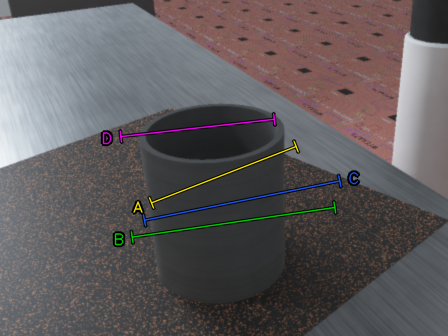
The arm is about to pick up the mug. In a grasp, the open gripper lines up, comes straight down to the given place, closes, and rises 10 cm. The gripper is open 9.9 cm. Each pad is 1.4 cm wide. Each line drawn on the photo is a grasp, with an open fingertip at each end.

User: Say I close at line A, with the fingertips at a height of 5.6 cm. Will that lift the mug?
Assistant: Yes
